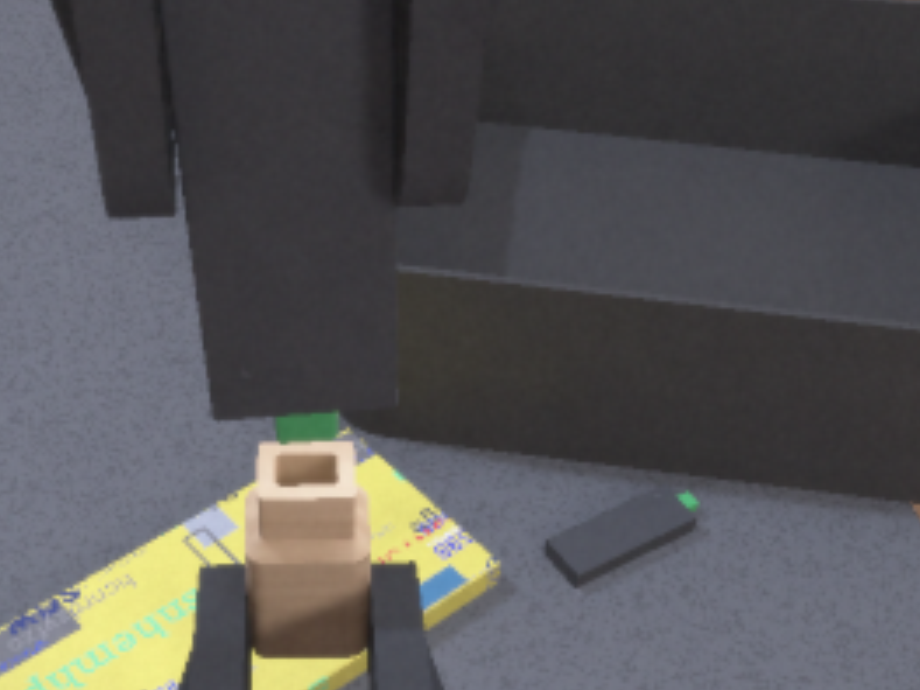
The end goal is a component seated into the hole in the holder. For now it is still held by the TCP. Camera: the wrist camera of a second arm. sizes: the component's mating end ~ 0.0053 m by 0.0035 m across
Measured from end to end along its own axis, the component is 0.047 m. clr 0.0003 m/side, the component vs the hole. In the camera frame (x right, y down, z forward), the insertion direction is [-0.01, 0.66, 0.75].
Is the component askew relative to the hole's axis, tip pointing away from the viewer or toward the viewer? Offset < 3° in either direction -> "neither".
neither
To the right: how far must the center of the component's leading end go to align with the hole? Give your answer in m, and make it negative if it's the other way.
0.0000
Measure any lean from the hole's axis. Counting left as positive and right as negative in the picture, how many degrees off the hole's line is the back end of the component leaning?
2°
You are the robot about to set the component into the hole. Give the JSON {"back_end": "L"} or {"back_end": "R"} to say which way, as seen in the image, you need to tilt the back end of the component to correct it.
{"back_end": "R"}
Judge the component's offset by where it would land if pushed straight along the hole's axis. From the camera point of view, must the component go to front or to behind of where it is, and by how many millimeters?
To behind, 4.2 mm
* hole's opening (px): [306, 469]
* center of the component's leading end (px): [306, 429]
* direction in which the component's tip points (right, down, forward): [0.03, 0.66, 0.75]
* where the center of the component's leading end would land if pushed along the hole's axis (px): [307, 503]
